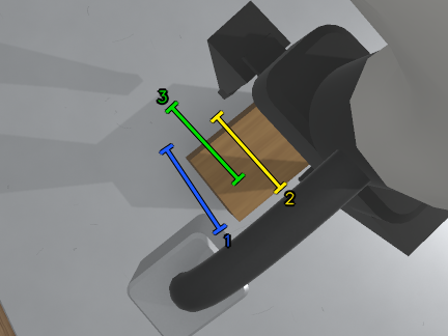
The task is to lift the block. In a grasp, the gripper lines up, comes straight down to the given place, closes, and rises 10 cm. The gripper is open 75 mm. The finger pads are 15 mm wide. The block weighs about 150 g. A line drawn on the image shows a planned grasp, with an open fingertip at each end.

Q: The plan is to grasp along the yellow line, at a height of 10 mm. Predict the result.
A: It's held firmly, and lifts cleanly.
